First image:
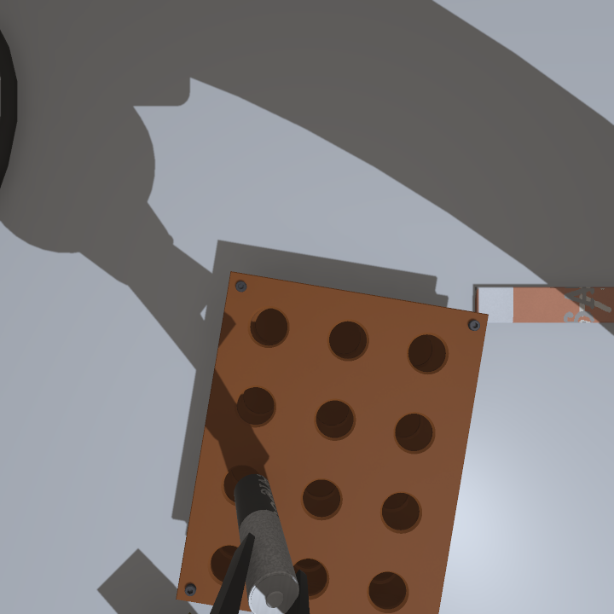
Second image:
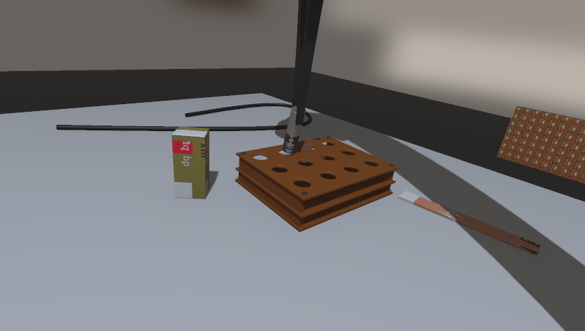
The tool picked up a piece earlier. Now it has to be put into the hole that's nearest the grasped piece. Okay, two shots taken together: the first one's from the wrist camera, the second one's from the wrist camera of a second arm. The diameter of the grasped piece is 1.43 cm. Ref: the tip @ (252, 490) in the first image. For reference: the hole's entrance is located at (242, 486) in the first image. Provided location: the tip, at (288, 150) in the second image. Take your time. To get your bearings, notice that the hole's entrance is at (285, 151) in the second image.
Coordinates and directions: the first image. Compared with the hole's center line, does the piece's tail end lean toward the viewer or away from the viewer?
away
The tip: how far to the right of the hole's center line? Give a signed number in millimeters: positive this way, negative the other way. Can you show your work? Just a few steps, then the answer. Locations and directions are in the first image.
Tip at (252, 490), hole at (242, 486)
Gap along the axis ≈ 3.2 mm
Pushed straight in, it lands at (253, 486)
Its miss has a component of 10.8 px to the right
Scale that way ≈ 2.46 px/mm
Offset = 10.8 / 2.46 = 4.4 mm
=> 4.4
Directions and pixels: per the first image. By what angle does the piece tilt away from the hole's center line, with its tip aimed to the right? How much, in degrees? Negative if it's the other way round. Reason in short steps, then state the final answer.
Tip at (252, 490)
50 mm back along its center line: (274, 596)
If it were straight, that would be at (226, 577)
The difference has a component of 52.1 px to the right
At about 3.68 px/mm, that's 52.1 / 3.68 = 14.2 mm
Its tail end leans asin(14.2 / 50) = 16° that way, so its tip points to the left
=> -16
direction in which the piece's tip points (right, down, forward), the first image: [-0.25, -0.14, 0.96]
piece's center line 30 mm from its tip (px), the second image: (294, 126)
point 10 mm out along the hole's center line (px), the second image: (286, 142)
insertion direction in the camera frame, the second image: [-0.10, 0.91, 0.40]
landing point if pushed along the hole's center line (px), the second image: (288, 152)
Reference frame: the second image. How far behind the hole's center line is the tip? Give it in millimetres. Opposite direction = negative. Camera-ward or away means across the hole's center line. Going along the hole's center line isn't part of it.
-3.1
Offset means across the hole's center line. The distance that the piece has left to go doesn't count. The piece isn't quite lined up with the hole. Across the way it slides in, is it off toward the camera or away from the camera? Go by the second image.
toward
